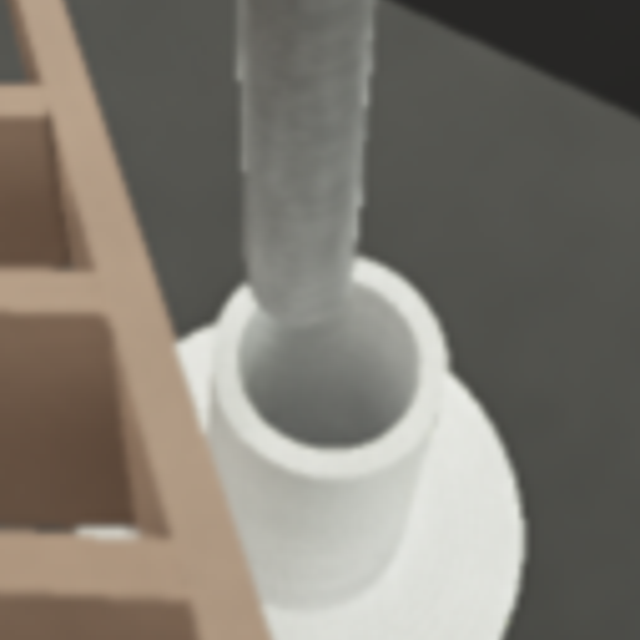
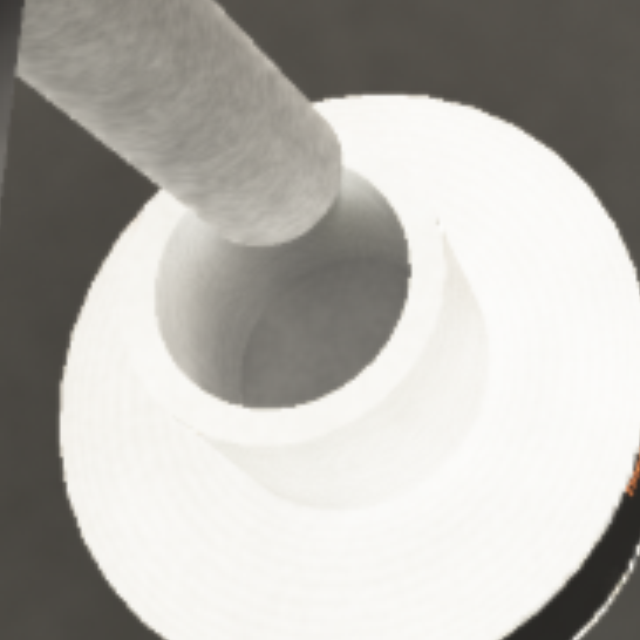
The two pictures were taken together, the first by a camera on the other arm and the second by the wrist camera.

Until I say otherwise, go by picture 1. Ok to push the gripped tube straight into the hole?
No. Tilt the gripped tube's rear end 3 degrees right and 5 degrees farther from the camera, pivoting on its leading end. Move the gripped tube 3.8 mm right and 2.6 mm closer to the camera. Then push it straight in.
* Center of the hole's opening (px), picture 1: (329, 360)
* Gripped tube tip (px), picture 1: (299, 273)
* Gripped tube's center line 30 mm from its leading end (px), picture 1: (304, 98)
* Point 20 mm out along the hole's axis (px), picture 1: (350, 245)
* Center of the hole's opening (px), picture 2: (283, 279)
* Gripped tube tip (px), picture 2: (269, 172)
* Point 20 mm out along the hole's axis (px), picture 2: (223, 204)
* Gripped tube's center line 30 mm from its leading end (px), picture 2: (108, 25)
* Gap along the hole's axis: 9.4 mm
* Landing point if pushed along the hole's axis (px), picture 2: (295, 209)
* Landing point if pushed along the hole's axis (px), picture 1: (292, 325)
